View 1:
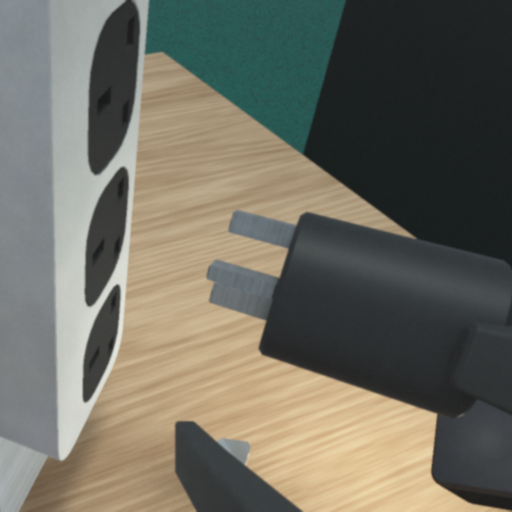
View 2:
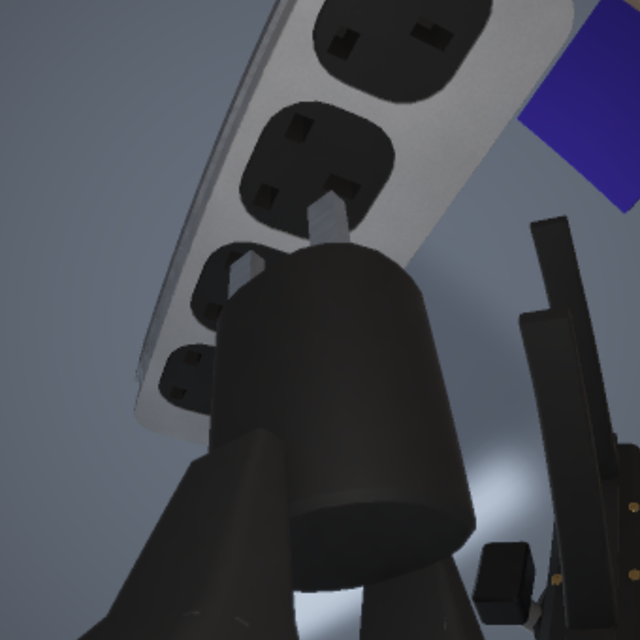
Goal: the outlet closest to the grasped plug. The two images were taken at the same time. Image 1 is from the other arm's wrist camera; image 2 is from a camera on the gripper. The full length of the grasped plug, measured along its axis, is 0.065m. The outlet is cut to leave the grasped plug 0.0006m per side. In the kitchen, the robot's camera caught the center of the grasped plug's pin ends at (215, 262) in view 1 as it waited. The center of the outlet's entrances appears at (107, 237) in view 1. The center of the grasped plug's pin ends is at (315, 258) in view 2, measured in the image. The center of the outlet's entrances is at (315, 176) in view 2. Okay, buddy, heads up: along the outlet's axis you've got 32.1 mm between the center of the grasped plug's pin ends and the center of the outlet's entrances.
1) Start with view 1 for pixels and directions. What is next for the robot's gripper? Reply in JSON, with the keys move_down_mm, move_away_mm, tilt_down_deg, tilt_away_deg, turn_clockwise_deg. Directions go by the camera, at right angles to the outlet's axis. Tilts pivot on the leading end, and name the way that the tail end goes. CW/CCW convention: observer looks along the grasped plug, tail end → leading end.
{"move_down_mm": 0.9, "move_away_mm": 0.6, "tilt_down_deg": -2, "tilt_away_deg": 2, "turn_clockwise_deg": -25}
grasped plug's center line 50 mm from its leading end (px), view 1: (410, 320)
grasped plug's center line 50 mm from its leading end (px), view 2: (332, 465)
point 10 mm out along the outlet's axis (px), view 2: (316, 198)
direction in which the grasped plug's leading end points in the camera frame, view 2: [-0.08, -0.73, 0.68]
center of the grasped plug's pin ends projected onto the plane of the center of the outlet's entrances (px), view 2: (313, 179)
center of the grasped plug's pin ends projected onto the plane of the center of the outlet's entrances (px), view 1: (107, 234)
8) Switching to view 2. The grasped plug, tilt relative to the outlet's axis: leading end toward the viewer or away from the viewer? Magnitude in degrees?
toward, 1 deg
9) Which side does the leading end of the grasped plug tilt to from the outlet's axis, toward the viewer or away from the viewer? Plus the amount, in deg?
toward, 1 deg
